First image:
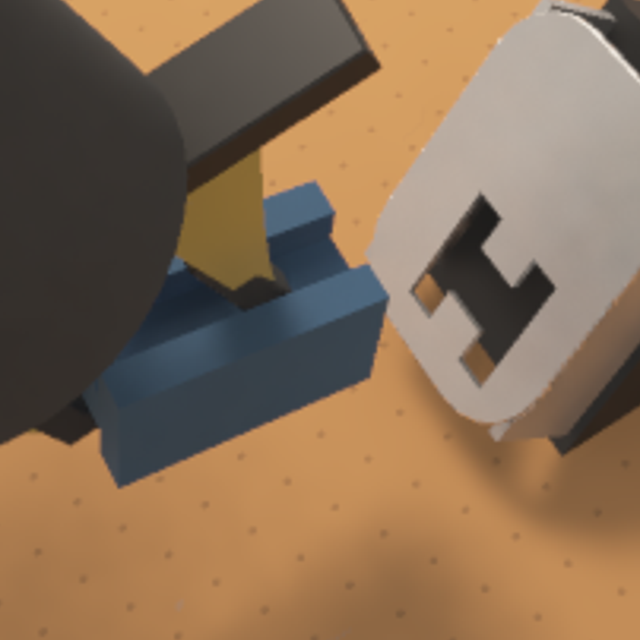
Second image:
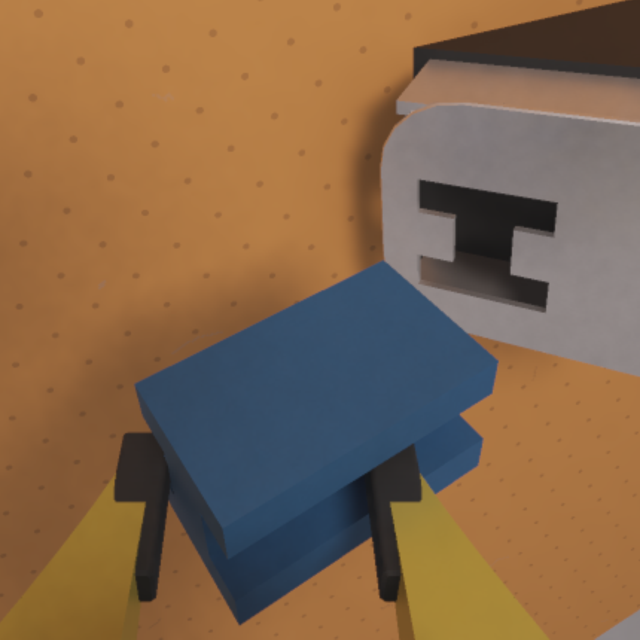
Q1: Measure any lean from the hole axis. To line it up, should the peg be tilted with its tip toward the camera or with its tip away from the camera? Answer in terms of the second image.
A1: Tilt it 10° with its tip away from the camera.
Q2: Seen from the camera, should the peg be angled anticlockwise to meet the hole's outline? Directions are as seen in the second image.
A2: Yes
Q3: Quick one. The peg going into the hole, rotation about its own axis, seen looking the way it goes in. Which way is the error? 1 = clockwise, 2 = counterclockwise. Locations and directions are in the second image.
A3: 1
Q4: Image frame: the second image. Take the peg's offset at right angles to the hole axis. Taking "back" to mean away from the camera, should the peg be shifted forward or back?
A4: back
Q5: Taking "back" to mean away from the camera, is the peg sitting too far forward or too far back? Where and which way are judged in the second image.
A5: too far forward
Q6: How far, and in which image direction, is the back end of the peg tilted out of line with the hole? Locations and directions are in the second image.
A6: 29° to the left
